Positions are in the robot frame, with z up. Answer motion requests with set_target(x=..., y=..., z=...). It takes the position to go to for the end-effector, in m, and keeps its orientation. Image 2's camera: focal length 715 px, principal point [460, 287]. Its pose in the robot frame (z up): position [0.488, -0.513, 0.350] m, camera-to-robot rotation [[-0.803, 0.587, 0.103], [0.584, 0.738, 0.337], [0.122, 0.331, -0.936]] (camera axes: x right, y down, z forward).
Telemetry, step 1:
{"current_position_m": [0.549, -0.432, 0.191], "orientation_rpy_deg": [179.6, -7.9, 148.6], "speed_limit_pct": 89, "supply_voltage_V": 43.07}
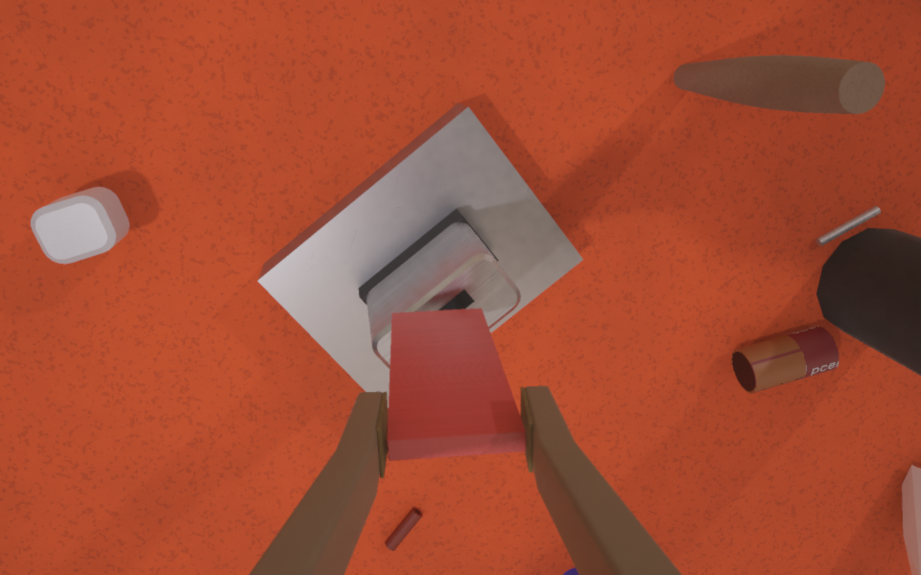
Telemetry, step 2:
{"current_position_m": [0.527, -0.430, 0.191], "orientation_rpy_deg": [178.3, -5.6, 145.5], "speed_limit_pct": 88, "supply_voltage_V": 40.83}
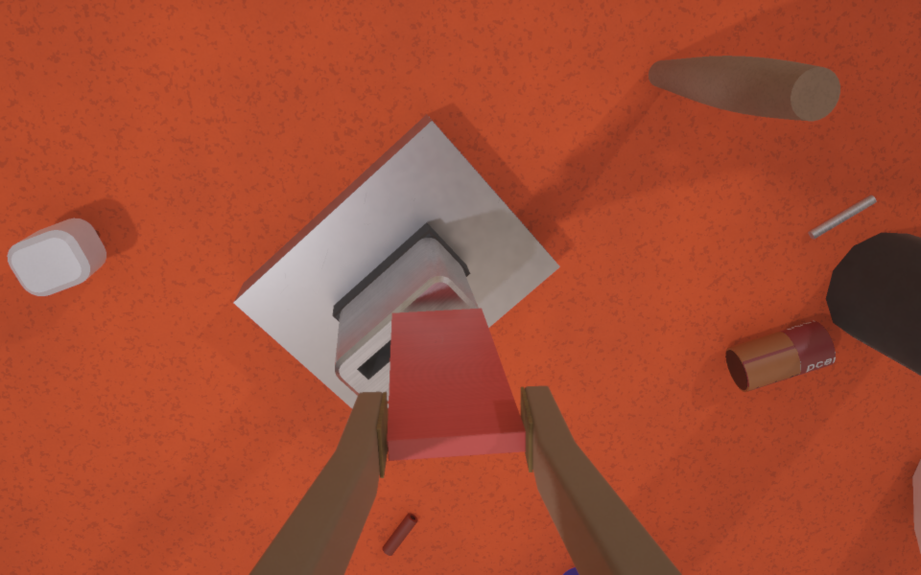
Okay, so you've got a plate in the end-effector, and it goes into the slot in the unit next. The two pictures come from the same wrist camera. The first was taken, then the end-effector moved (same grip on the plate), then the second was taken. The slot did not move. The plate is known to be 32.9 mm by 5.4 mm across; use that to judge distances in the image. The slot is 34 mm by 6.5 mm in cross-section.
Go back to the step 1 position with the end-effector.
set_target(x=0.549, y=-0.432, z=0.191)
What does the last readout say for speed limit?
88%
